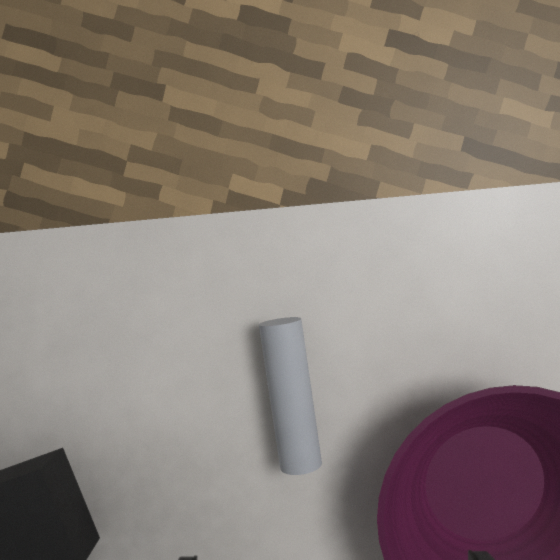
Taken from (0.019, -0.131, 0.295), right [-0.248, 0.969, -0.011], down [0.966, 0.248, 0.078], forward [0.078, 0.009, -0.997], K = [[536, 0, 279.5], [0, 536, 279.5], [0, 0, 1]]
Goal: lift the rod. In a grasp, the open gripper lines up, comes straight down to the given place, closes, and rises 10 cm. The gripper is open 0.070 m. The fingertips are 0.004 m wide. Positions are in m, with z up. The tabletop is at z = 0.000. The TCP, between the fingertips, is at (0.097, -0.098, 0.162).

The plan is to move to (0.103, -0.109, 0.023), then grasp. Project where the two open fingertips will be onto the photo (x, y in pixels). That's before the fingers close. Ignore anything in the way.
(217, 407) and (352, 404)

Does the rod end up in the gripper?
No.

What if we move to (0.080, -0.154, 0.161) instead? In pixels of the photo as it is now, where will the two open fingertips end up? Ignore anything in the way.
(4, 450) and (275, 445)

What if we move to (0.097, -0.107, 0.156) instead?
(168, 542) and (427, 536)

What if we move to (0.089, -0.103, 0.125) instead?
(207, 470) and (422, 466)

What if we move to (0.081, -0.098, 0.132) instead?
(224, 461) and (449, 456)
